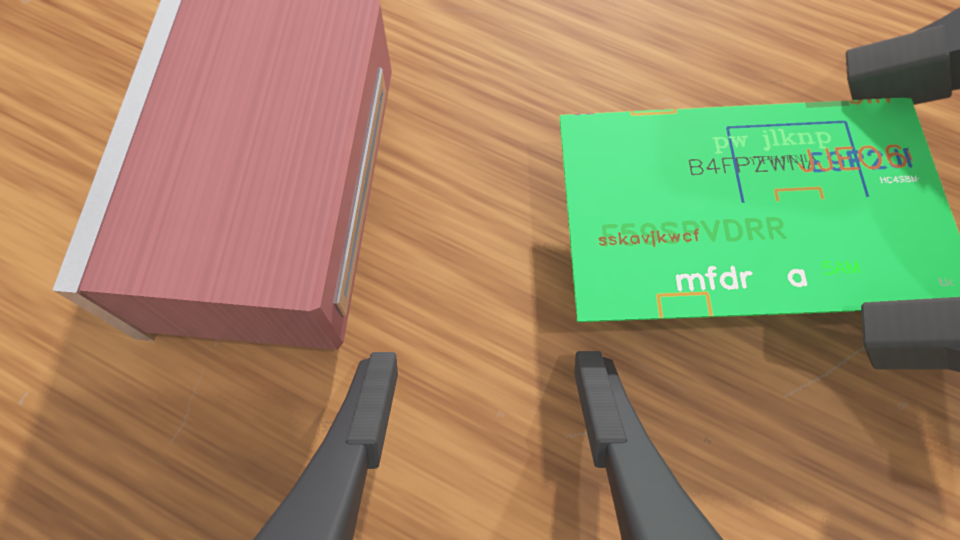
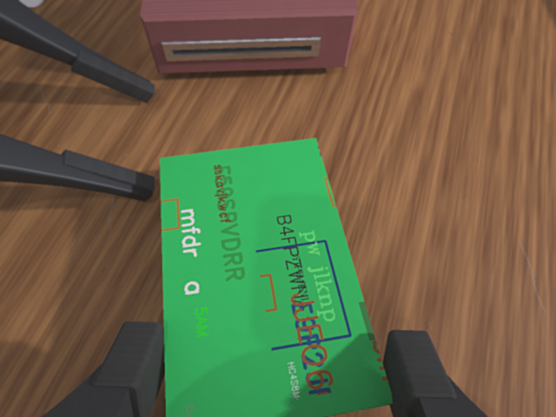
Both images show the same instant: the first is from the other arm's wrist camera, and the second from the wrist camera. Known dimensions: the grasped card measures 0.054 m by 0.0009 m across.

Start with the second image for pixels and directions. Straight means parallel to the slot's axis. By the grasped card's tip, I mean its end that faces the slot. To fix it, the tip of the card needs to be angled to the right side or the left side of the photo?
It needs to be angled to the right side.
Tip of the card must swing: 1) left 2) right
2
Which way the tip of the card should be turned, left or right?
It should be turned to the right.
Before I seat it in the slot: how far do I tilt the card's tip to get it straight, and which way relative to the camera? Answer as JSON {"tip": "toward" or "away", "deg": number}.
{"tip": "toward", "deg": 4}
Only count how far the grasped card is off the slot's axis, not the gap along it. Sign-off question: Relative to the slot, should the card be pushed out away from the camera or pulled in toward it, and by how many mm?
In toward the camera, 1 mm
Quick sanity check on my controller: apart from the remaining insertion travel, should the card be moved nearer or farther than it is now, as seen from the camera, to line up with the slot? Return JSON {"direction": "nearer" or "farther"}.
{"direction": "nearer"}
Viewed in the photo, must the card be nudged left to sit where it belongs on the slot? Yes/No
No
